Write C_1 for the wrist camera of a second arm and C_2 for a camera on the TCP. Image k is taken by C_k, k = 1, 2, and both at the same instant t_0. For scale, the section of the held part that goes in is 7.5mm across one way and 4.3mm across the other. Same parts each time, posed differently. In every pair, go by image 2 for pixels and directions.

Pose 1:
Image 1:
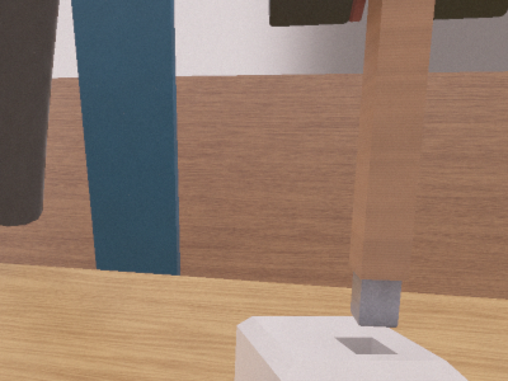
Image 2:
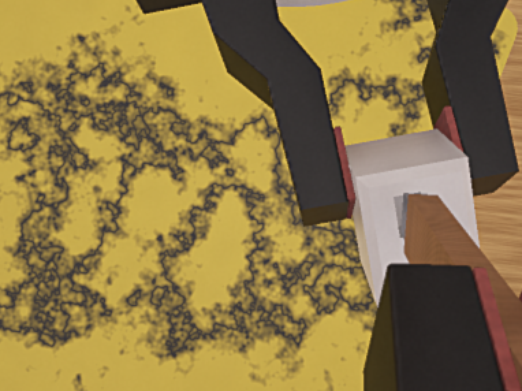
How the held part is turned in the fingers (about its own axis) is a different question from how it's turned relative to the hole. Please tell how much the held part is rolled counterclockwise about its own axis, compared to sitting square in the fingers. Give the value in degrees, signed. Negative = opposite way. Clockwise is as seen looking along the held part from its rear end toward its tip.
0

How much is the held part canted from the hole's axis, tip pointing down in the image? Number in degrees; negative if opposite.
0

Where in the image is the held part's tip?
[413, 212]

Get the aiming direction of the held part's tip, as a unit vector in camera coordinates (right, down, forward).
[0.01, -0.21, 0.98]

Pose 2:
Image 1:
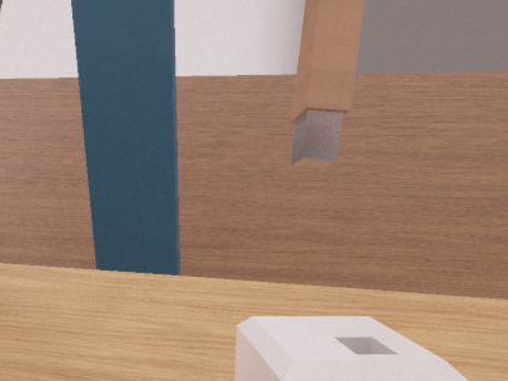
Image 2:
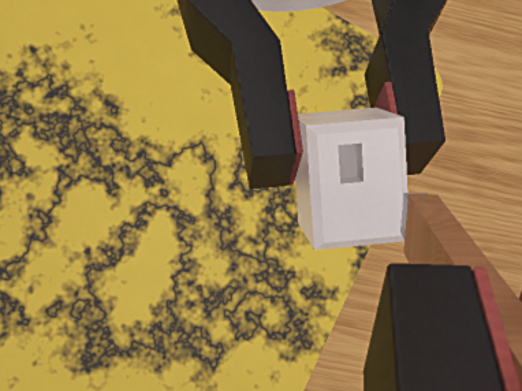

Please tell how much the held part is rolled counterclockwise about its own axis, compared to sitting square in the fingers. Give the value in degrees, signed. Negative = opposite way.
0

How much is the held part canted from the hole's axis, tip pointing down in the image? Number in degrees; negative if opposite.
-6

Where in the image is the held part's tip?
[413, 212]

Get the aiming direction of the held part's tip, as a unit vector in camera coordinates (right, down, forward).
[0.01, -0.21, 0.98]

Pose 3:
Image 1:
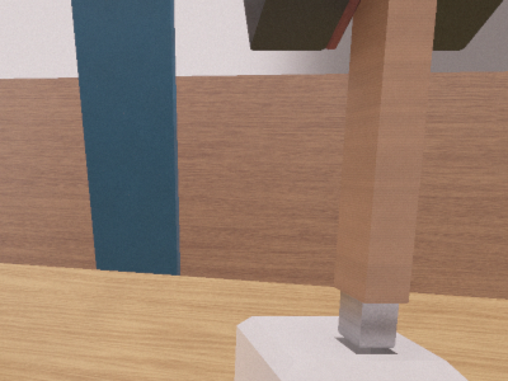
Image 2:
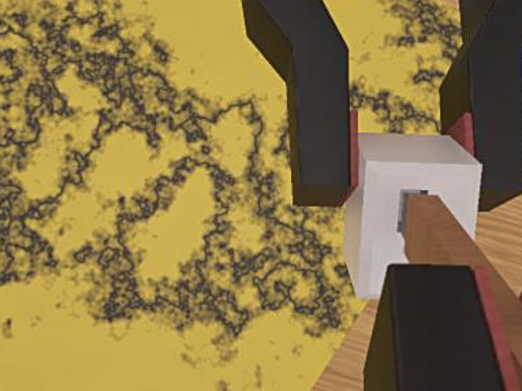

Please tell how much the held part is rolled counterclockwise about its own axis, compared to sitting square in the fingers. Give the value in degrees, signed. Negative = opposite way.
0

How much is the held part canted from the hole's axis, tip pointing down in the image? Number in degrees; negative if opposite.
0

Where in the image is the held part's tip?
[413, 212]

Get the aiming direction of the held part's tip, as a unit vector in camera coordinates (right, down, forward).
[0.01, -0.21, 0.98]
